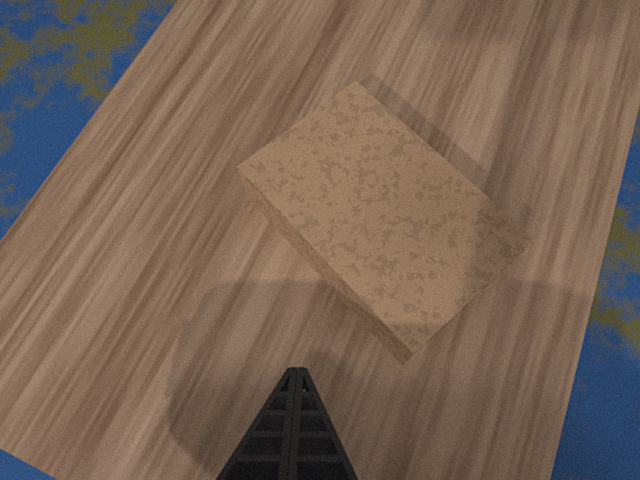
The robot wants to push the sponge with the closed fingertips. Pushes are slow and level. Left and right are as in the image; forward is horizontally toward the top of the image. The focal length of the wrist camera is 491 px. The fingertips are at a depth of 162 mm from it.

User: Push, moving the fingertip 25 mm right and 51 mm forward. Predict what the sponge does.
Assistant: It slides along with almost no turn.

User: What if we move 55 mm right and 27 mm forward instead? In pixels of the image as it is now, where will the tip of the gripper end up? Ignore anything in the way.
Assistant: (455, 294)

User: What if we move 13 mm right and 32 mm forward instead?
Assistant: (336, 281)
